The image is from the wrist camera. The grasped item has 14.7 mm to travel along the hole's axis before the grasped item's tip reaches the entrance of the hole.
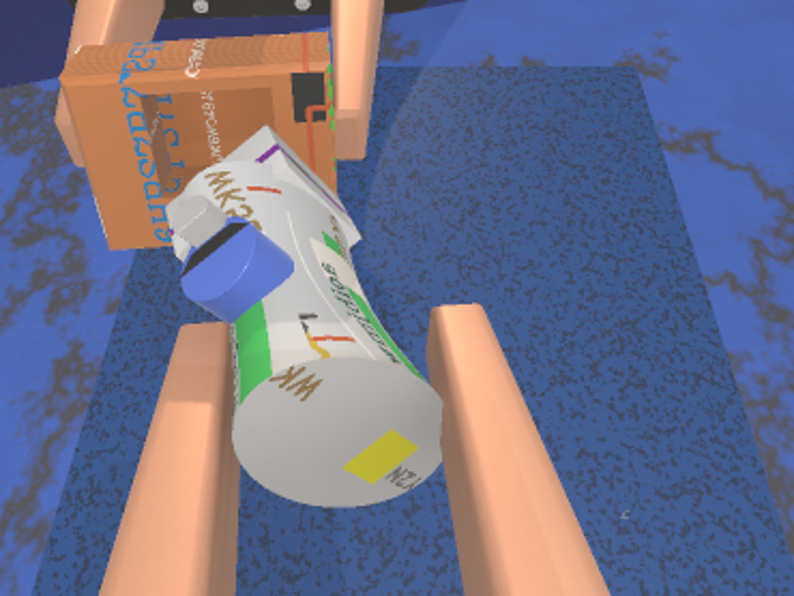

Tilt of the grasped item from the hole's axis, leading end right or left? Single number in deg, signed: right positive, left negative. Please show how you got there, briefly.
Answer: Leading end at (254,197)
50 mm back along its center line: (345,420)
If it were straight, that would be at (233,441)
The difference has a component of 108.9 px right
At about 7.6 px/mm, that's 108.9 / 7.6 = 14.3 mm
Its back end leans asin(14.3 / 50) = 17° that way, so its leading end points left
=> -17
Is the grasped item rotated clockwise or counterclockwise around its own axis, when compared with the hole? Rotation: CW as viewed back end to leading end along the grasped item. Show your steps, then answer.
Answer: Across its leading end, its midline runs from (209,233) to (299,160)
Matched to the hole, that would run from (195,212) to (310,183)
So it's rolled about 32° counterclockwise
=> counterclockwise
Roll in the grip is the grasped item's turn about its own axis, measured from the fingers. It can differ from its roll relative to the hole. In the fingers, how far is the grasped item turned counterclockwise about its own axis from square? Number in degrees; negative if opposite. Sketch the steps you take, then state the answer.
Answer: Across its leading end, its midline runs from (209,233) to (299,160)
Square in the fingers, that would run from (195,212) to (310,183)
So it's rolled about 32° counterclockwise
=> 32
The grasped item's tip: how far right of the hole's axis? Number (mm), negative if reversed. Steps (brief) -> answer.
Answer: Leading end at (254,197), hole at (214,145)
Gap along the axis ≈ 14.7 mm
Pushed straight in, it lands at (258,154)
Its miss has a component of 44.5 px right
Scale that way ≈ 4.75 px/mm
Offset = 44.5 / 4.75 = 9.4 mm
=> 9.4
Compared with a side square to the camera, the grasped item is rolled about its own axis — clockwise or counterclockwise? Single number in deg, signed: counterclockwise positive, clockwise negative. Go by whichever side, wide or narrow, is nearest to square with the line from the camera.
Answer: 21
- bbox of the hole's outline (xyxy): [139, 87, 282, 198]
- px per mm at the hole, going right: 4.8
